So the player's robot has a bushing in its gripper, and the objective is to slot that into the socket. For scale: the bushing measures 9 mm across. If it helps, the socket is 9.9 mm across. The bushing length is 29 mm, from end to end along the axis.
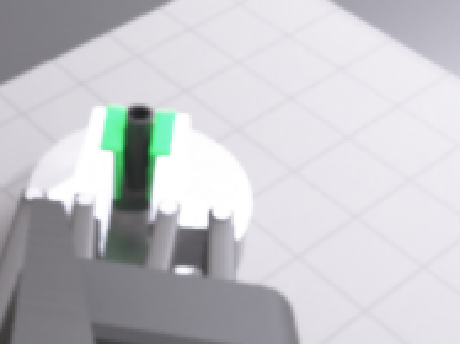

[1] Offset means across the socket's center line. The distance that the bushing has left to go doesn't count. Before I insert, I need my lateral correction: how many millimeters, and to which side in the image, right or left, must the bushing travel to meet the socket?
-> 1.4 mm, left
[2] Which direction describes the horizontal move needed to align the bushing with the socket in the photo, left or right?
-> Left
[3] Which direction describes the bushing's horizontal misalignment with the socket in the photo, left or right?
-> Right
